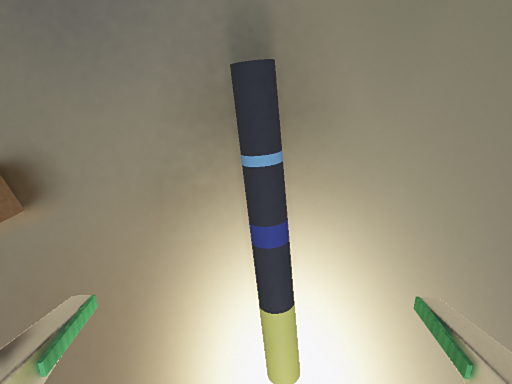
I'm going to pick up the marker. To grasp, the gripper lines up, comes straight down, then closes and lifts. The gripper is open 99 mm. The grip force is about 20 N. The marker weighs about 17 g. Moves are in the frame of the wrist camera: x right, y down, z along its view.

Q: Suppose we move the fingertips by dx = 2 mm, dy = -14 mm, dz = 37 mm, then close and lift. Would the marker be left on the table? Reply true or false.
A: false

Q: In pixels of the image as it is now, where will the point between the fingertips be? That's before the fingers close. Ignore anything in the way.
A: [261, 238]

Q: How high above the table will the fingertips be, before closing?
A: 5 mm

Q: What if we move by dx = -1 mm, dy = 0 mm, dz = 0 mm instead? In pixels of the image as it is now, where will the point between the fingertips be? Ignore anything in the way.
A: [251, 301]

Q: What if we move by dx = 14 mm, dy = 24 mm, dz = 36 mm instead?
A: [288, 328]
